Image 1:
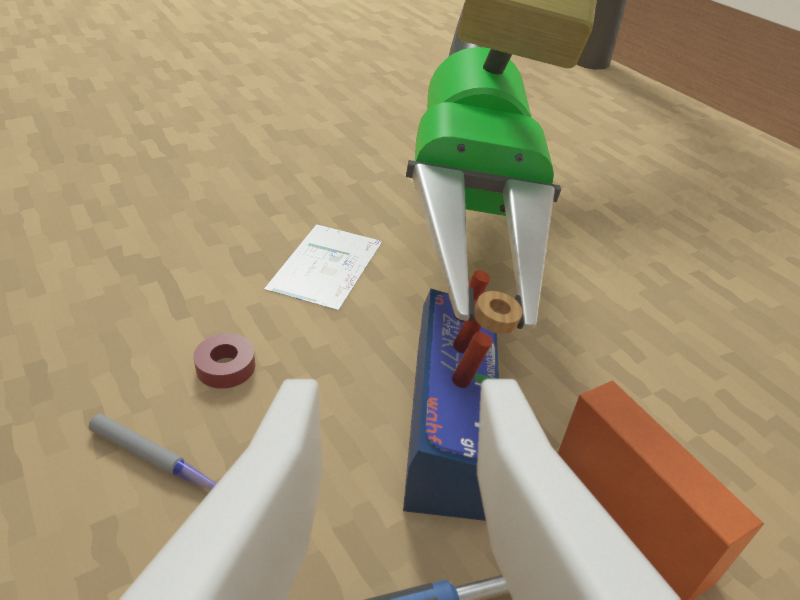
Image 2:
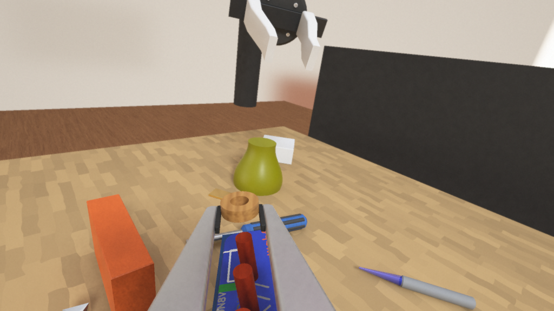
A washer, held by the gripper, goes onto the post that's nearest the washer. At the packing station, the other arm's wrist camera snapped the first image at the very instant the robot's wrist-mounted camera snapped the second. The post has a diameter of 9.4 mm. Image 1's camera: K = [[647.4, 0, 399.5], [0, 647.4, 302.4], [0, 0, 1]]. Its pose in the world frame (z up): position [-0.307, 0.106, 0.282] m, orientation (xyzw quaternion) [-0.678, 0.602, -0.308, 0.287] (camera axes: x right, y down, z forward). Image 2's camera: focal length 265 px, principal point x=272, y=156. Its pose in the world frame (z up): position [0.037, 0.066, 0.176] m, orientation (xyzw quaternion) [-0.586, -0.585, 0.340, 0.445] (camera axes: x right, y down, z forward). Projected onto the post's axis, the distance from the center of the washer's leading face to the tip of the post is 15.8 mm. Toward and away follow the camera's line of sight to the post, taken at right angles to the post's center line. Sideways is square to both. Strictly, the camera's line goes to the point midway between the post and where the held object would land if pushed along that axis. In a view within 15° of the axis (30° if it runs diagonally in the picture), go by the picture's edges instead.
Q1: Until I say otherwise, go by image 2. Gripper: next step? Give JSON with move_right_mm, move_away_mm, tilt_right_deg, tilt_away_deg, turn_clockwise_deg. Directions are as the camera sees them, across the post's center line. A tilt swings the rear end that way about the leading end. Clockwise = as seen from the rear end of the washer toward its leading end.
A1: {"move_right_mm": -0.8, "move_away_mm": -1.9, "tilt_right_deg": -5, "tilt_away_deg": 0, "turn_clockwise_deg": 0}
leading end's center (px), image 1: x=495, y=317
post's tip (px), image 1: x=483, y=339
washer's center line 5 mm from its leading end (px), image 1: x=498, y=309
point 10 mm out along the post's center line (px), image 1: x=491, y=324
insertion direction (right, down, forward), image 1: [-0.29, 0.72, 0.63]
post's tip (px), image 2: x=243, y=237
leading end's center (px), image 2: x=240, y=211
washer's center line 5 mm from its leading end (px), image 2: x=239, y=203
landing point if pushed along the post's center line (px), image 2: x=244, y=234
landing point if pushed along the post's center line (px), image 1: x=482, y=341
